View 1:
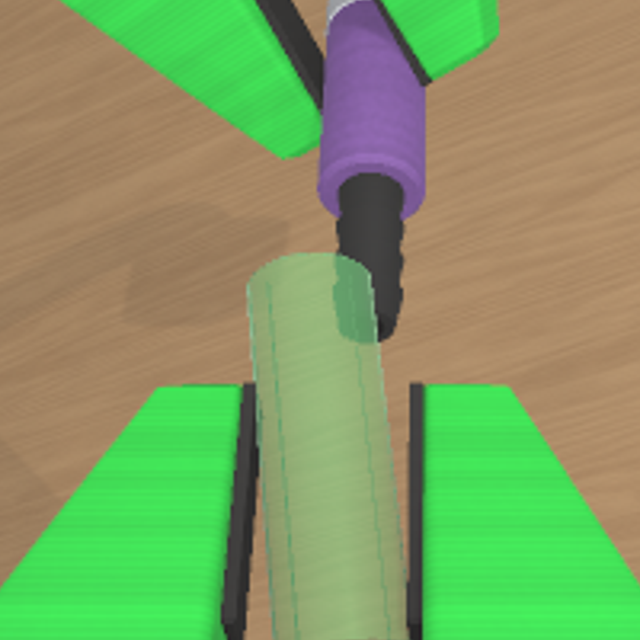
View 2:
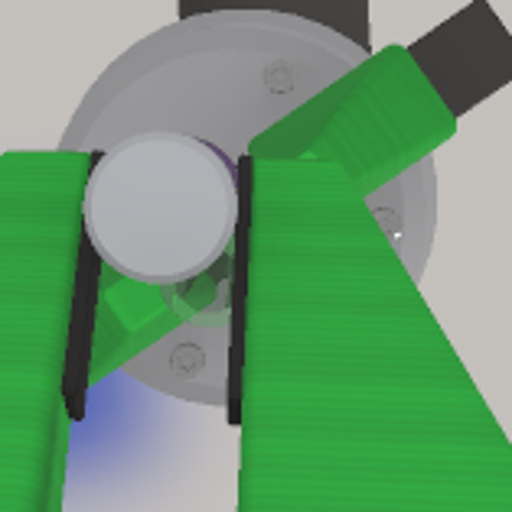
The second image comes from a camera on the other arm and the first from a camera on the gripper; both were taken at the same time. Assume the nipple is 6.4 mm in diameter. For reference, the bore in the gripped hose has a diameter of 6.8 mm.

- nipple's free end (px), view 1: (366, 327)
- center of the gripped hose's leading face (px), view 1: (308, 282)
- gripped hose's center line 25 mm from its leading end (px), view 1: (337, 576)
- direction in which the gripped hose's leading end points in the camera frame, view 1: [-0.12, -0.90, 0.42]
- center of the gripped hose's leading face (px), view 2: (208, 281)
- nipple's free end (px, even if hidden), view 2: (195, 188)
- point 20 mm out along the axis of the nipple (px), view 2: (205, 183)
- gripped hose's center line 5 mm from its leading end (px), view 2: (211, 266)
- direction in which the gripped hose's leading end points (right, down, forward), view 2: [-0.03, 0.20, -0.98]
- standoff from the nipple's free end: 2 mm
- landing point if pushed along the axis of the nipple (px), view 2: (208, 282)
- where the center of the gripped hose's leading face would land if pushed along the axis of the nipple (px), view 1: (310, 266)
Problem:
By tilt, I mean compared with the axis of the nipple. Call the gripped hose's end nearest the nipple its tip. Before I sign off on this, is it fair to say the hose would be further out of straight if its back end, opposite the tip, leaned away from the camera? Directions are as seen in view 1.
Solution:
Yes
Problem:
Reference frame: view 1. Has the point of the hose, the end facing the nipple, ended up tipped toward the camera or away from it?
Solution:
Toward the camera
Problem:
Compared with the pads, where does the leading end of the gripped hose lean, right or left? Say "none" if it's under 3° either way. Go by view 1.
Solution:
left
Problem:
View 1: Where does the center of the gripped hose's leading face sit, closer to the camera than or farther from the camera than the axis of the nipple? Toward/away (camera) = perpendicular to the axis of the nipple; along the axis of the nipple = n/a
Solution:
closer
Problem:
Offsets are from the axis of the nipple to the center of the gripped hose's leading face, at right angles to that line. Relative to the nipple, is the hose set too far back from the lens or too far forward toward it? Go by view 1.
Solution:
Too far forward toward the lens, 8 mm.
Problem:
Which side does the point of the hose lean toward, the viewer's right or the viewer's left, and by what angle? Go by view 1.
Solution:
The viewer's left, 8°
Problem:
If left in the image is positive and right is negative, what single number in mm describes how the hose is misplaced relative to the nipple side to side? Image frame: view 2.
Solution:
-1 mm
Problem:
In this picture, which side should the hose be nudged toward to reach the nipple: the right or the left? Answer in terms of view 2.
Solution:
It should be nudged toward the left.
